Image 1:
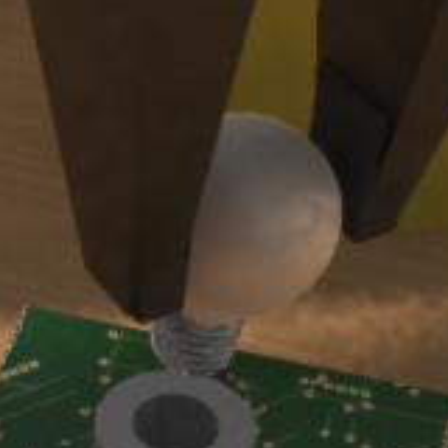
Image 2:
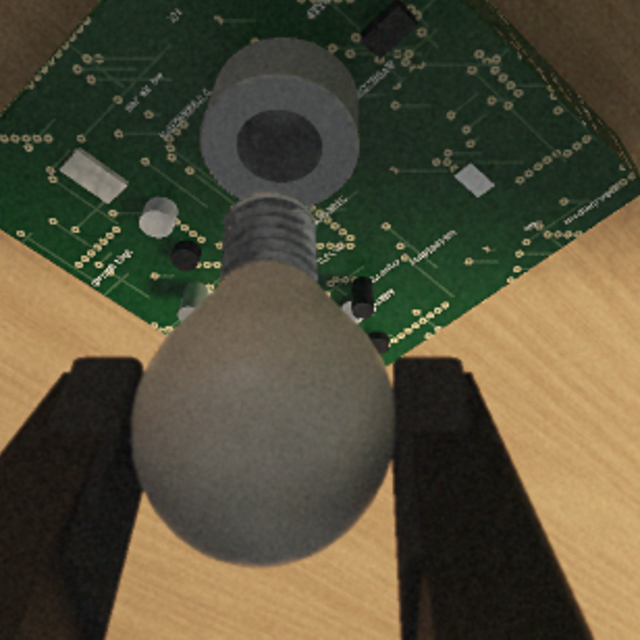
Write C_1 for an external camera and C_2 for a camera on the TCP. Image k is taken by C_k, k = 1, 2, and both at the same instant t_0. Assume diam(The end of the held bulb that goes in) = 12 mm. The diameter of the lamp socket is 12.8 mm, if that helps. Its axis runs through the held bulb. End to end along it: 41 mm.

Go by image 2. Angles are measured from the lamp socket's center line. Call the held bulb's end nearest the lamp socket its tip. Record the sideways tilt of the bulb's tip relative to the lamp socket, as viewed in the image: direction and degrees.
Left, 6°
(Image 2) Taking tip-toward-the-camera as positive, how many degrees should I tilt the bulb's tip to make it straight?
-9 degrees
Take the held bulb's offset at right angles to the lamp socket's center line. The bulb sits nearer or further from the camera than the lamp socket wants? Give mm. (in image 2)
Further, 1 mm.
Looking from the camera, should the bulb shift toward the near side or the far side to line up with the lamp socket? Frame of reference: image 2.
Near side
